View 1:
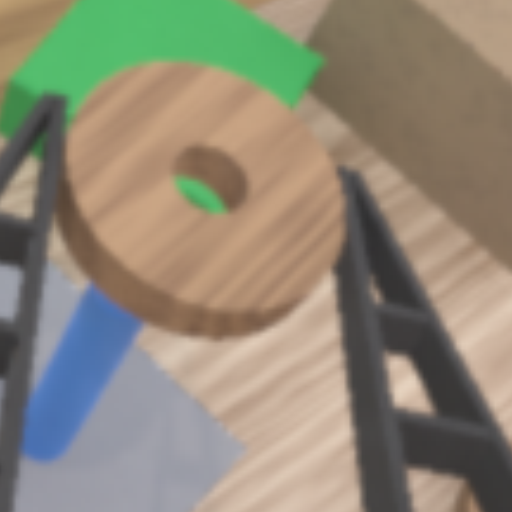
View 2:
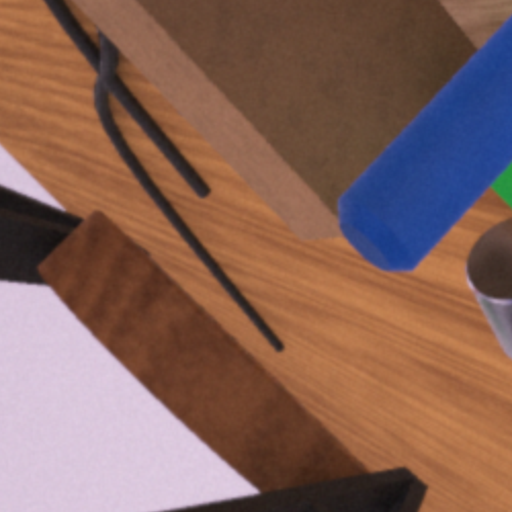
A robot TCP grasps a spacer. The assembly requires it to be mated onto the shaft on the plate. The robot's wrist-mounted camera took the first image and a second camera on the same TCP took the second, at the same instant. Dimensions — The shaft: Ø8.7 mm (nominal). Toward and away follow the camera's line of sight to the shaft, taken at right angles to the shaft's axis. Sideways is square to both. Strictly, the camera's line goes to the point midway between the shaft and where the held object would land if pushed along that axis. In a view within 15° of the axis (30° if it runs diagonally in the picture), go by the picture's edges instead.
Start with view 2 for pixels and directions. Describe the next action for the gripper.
Tilt the spacer's rear end 7° toward the viewer, pivoting on its leading end. Move the spacer 1.8 mm to the right and 4.6 mm toward the viewer. Then guide it straight on.
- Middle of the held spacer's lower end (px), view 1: (188, 211)
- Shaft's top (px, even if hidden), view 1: (129, 280)
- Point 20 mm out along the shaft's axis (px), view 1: (173, 202)
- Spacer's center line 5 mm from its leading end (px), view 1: (204, 187)
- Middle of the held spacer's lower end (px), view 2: (242, 347)
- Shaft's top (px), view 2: (364, 247)
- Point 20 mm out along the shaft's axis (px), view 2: (202, 421)
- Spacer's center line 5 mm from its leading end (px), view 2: (201, 388)
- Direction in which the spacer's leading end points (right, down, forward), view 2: [0.70, -0.72, 0.04]
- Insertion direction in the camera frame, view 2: [0.65, -0.74, 0.16]
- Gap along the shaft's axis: 12.8 mm
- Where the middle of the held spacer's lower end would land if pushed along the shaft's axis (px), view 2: (340, 242)
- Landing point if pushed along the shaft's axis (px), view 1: (160, 260)
